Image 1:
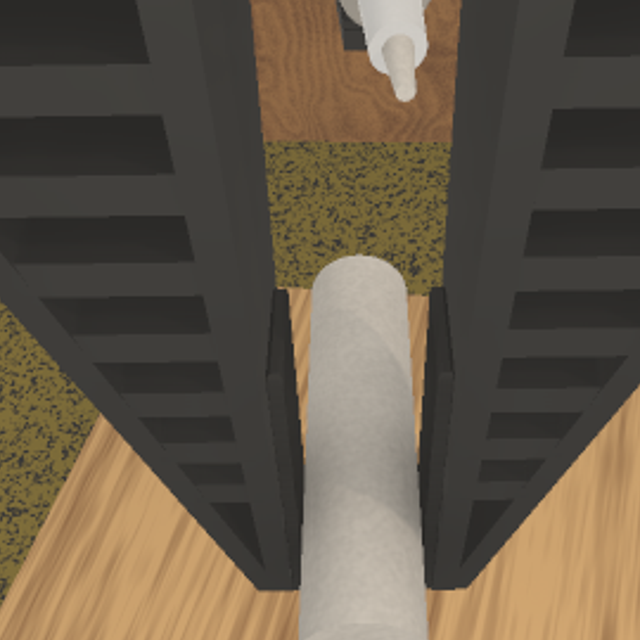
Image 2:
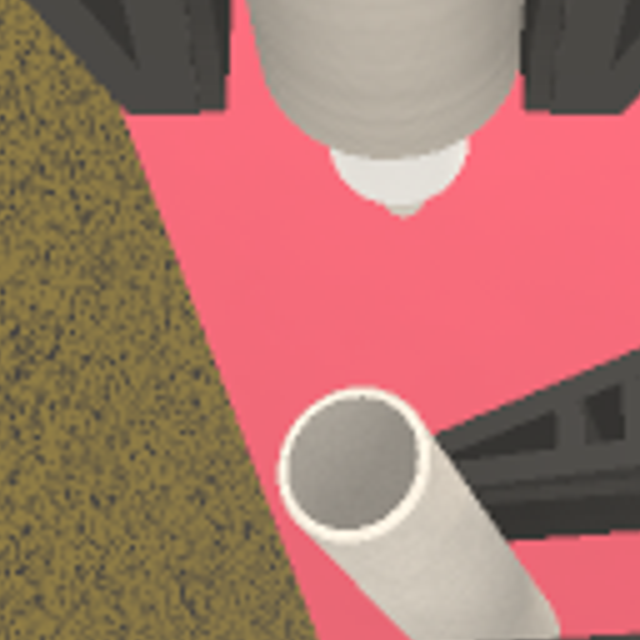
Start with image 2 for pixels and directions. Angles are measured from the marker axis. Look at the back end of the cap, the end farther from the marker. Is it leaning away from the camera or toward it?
Toward it
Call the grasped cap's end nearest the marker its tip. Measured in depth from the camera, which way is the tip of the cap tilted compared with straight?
Away from the camera
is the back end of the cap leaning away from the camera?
no
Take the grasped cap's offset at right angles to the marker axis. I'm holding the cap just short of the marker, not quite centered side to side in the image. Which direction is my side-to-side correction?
Rightward.
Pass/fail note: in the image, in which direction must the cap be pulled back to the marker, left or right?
Right
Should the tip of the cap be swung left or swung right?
It should be swung right.
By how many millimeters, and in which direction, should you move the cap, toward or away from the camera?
9.4 mm away from the camera
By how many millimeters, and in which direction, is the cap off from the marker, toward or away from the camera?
9.4 mm toward the camera
